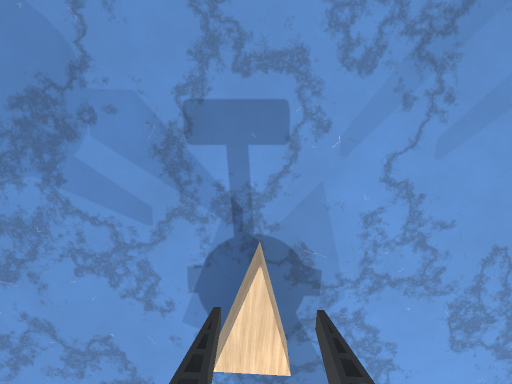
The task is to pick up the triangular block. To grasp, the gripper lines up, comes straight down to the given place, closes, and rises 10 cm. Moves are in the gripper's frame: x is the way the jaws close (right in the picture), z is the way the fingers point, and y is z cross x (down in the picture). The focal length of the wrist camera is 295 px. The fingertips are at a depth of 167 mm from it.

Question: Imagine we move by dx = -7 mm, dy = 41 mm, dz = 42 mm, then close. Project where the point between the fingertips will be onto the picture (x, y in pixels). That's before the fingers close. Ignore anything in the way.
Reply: (255, 327)

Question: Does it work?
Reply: Yes.

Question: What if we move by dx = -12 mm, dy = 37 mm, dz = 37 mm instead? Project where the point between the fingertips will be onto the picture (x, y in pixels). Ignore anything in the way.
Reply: (247, 326)

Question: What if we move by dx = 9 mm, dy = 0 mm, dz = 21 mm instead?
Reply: (281, 296)

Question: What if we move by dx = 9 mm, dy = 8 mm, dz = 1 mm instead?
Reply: (282, 329)

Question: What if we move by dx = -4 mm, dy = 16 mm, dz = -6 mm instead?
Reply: (260, 349)

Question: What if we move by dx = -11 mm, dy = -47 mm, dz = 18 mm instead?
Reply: (252, 228)

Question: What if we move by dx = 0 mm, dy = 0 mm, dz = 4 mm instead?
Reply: (268, 313)

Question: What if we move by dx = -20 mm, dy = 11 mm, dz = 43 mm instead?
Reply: (237, 290)

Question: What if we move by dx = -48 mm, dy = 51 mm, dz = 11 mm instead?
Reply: (190, 372)
